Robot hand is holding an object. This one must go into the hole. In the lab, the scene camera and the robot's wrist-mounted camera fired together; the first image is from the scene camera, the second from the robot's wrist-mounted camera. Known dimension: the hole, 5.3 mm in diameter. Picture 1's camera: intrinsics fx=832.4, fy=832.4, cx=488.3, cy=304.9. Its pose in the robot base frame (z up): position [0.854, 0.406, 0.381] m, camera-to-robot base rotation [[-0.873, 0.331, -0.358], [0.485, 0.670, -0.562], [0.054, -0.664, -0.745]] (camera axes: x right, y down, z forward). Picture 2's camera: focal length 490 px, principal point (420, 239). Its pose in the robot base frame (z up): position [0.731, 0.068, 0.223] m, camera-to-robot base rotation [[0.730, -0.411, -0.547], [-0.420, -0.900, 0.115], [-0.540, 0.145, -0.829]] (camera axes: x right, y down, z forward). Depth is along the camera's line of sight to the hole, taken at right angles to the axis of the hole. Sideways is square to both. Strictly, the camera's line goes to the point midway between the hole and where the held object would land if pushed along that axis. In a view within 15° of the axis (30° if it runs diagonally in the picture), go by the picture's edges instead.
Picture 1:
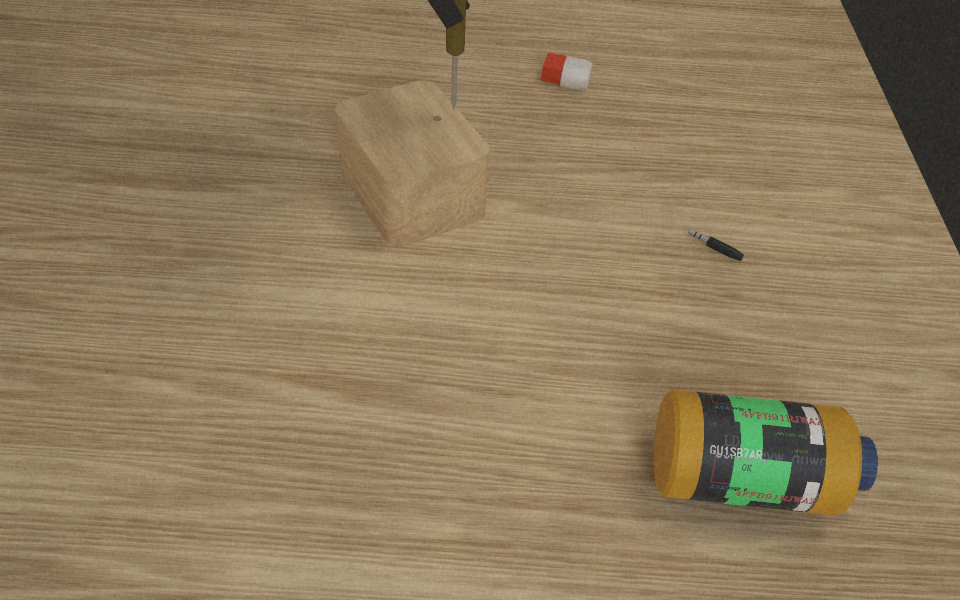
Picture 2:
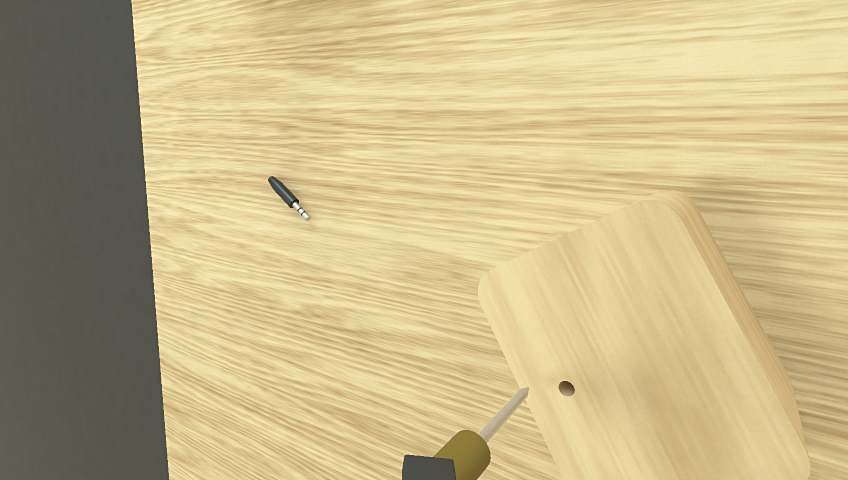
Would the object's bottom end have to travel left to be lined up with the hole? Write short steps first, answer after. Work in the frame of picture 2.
Tip at (528, 387), hole at (566, 388)
Gap along the axis ≈ 8.2 mm
Pushed straight in, it lands at (537, 377)
Its miss has a component of 29.6 px left
Scale that way ≈ 3.23 px/mm
Offset = 29.6 / 3.23 = 9.2 mm
Answer: no
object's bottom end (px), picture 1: (453, 109)
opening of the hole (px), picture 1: (437, 118)
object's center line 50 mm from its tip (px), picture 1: (455, 35)
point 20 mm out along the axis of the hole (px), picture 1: (437, 90)
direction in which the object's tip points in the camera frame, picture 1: [-0.05, 0.66, 0.75]
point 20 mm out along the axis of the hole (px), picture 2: (546, 415)
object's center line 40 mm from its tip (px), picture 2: (472, 448)
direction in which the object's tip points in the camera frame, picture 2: [0.54, -0.14, 0.83]
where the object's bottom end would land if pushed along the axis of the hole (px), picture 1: (453, 120)
